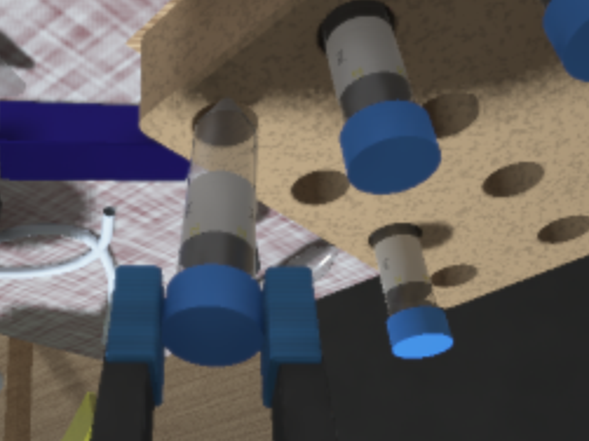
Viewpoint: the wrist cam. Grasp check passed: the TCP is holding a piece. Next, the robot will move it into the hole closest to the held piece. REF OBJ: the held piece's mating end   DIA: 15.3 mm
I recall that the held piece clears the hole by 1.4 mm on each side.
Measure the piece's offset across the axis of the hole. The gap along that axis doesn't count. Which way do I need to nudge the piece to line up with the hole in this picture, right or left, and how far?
Left, 1.0 mm
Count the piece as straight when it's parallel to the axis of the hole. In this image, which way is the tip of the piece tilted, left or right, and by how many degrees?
Right, 5.2 degrees
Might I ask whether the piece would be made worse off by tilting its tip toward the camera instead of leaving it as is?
No
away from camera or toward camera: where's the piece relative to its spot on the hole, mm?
toward camera, 9.9 mm
